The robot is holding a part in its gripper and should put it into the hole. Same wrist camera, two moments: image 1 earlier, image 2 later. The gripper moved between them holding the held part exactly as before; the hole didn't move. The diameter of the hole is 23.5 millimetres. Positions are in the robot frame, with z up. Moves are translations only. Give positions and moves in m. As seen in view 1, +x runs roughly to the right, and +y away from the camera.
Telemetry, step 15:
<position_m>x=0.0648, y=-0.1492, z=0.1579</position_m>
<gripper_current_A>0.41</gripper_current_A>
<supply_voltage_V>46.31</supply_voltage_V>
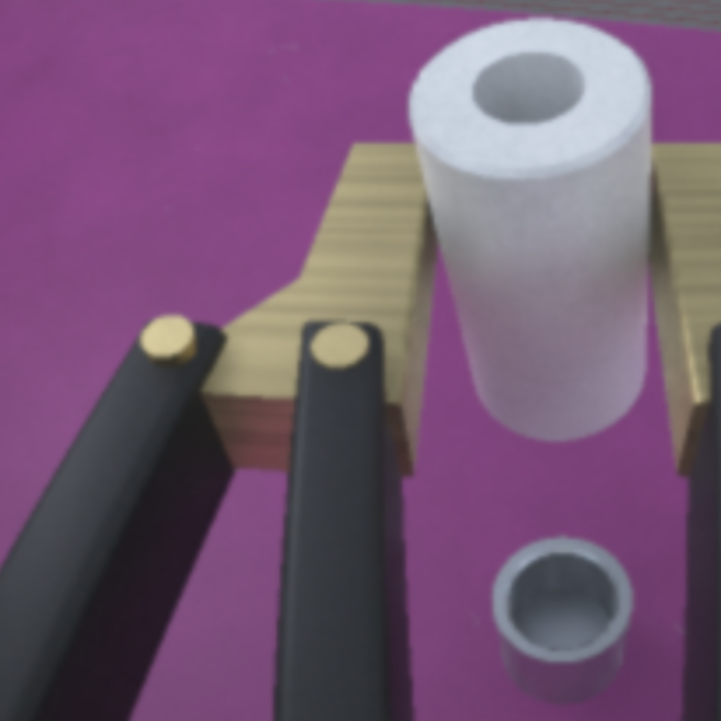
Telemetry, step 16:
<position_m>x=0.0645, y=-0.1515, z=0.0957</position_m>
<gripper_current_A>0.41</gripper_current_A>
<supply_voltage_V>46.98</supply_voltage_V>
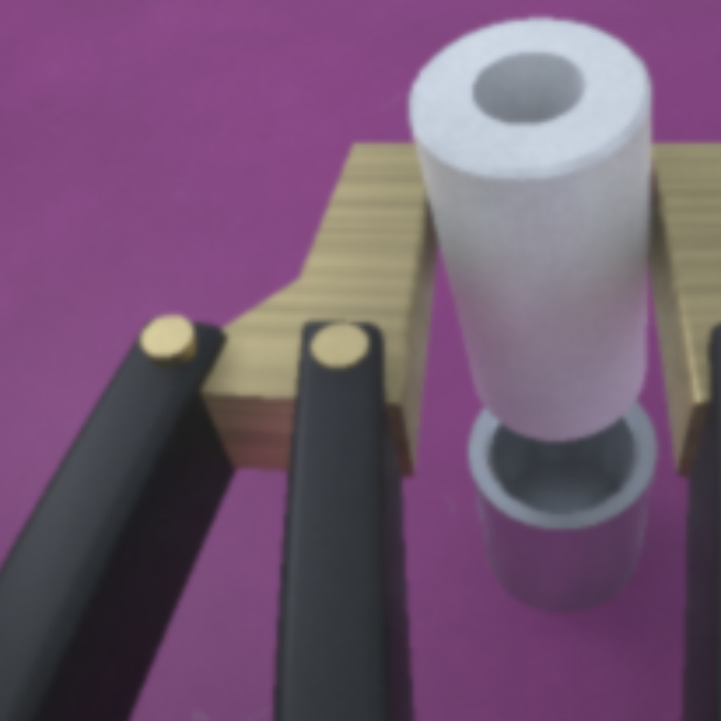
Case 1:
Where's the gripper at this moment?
x=0.0645, y=-0.1515, z=0.0957
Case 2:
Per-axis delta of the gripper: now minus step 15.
x=-0.0003, y=-0.0023, z=-0.0622
